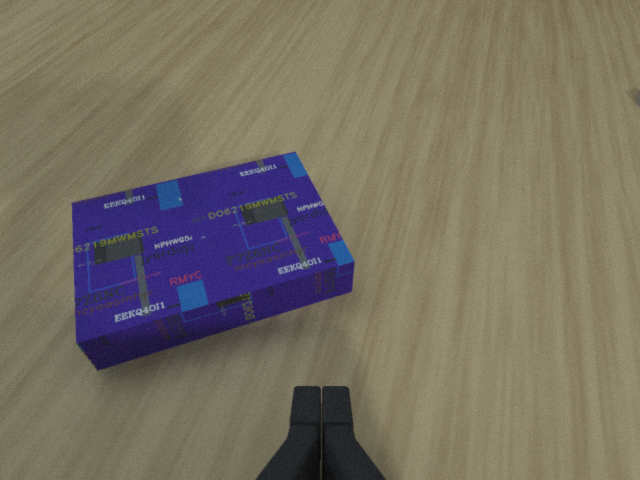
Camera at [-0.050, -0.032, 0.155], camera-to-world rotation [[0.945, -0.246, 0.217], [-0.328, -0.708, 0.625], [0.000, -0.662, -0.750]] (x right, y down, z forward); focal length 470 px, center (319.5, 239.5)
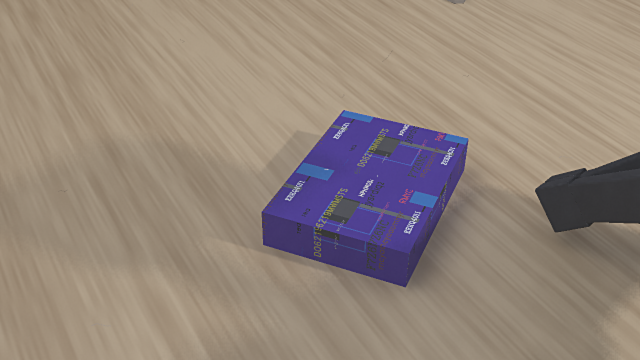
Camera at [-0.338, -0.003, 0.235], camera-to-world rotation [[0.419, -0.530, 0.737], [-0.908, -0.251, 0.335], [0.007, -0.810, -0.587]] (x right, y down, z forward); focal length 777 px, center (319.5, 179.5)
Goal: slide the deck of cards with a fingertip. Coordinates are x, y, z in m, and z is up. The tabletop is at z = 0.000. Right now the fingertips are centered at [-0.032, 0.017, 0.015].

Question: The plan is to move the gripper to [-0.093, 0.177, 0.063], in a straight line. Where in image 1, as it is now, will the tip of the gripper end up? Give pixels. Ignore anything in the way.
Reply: [46, 50]

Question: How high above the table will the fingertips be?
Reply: 0.063 m

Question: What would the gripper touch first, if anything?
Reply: Nothing
